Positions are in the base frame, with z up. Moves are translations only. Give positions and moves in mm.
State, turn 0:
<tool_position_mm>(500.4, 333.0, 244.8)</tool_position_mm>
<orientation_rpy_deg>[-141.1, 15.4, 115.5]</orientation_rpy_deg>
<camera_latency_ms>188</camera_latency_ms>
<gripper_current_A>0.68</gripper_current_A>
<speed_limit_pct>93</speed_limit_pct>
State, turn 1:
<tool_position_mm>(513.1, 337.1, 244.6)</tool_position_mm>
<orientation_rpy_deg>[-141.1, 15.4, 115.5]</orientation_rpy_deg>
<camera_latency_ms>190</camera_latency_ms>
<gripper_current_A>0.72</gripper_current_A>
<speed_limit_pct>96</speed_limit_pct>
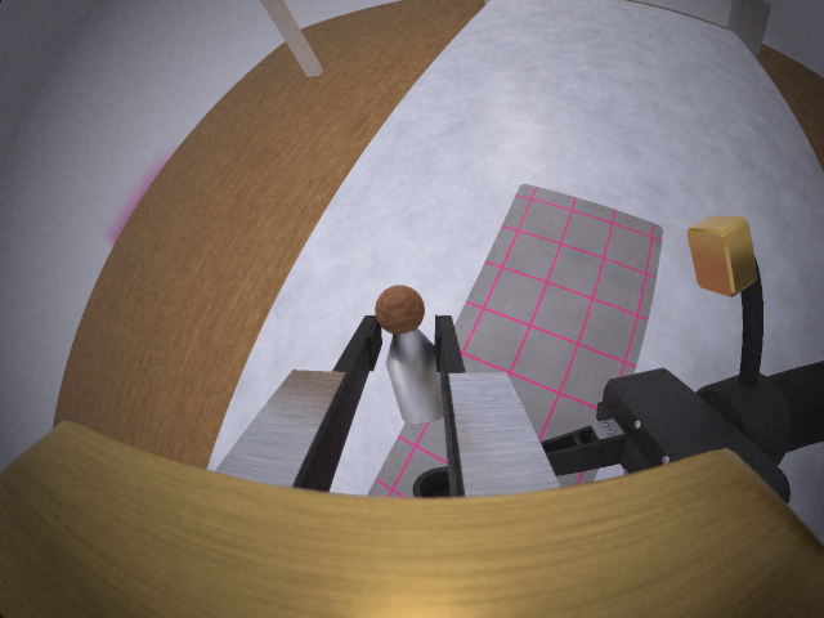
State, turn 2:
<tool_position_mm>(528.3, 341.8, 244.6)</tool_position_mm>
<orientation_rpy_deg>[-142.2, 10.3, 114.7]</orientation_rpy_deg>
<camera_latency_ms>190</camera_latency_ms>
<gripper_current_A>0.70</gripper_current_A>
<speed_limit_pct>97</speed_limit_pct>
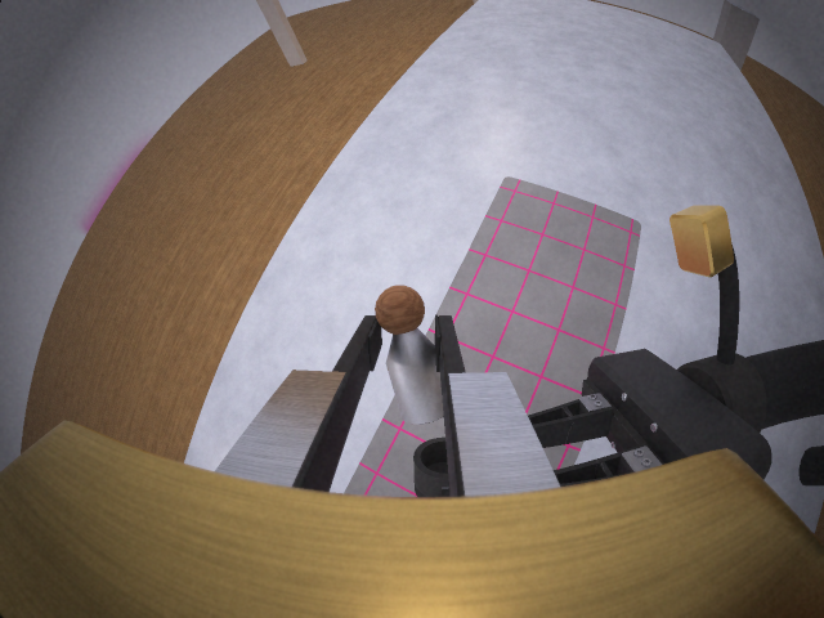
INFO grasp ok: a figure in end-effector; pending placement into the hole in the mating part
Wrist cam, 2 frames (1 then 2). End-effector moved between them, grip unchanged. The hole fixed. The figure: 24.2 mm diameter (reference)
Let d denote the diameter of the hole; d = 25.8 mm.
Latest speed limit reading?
97%
